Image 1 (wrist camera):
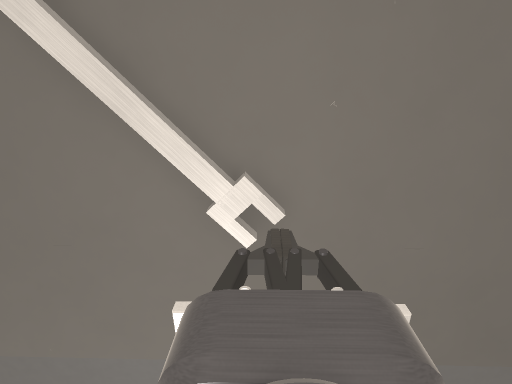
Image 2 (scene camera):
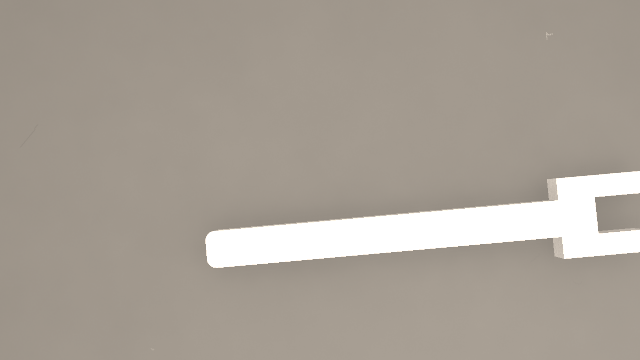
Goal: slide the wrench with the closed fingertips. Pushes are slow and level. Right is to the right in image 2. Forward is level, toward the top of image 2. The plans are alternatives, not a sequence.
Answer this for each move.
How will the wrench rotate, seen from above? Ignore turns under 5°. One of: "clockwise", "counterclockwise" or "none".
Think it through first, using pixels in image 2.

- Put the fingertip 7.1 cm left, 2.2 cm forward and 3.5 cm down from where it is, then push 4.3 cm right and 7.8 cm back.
Center of mass: [443, 228]
Path: [491, 138] to [577, 289]
Looking along the push, its line passes 4.5 cm left of the center of mass.
Pushing on the left turns it clockwise.
Answer: clockwise

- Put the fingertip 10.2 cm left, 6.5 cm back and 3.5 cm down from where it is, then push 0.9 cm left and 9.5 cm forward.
Center of mass: [443, 228]
Path: [430, 306] to [412, 123]
Looking along the push, its line passes 1.0 cm left of the center of mass.
Pushing on the left turns it clockwise.
Answer: clockwise

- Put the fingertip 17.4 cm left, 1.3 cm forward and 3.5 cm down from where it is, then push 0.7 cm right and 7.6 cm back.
Center of mass: [443, 228]
Path: [292, 156] to [305, 303]
Looking along the push, its line passes 7.5 cm right of the center of mass.
Pushing on the right turns it counterclockwise.
Answer: counterclockwise

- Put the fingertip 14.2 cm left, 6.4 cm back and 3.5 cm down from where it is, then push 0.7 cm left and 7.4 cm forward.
Center of mass: [443, 228]
Path: [355, 305] to [342, 162]
Looking along the push, its line passes 4.9 cm left of the center of mass.
Pushing on the left turns it clockwise.
Answer: clockwise

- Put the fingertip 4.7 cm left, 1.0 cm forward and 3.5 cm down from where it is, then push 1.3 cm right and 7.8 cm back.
Center of mass: [443, 228]
Path: [536, 162] to [562, 314]
Looking along the push, its line passes 5.3 cm left of the center of mass.
Pushing on the left turns it clockwise.
Answer: clockwise
